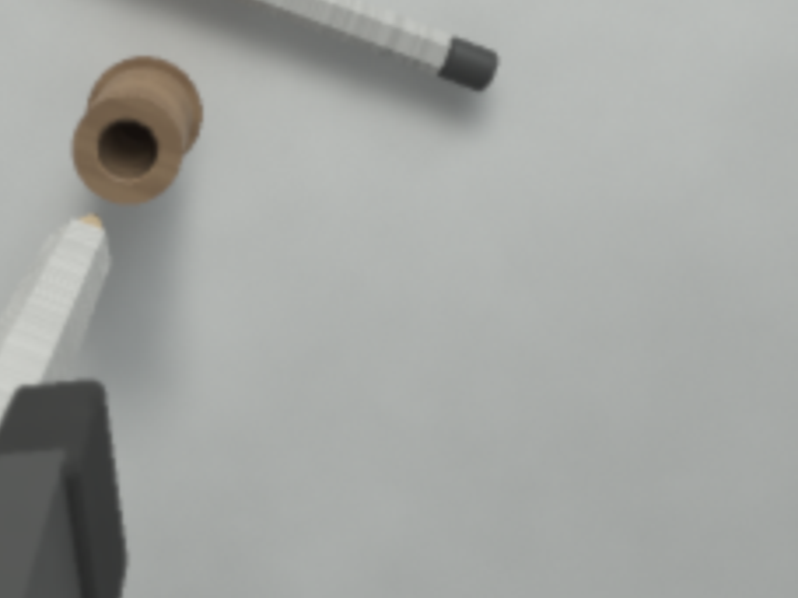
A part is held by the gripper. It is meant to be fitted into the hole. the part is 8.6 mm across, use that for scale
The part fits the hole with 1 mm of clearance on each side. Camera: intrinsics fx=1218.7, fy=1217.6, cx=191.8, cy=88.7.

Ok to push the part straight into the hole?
Yes. It's lined up and straight, so push it straight in.
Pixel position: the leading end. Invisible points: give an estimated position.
(95, 215)
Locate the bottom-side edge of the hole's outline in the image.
(127, 180)
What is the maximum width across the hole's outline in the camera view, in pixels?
61 px
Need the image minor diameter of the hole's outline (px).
59 px
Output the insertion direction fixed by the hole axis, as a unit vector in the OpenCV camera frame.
[0.05, -0.16, 0.99]
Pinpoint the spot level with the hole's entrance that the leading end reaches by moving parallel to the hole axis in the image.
(127, 149)
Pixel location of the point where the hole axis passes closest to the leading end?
(95, 216)
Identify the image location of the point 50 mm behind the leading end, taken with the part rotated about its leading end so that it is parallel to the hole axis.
(30, 350)
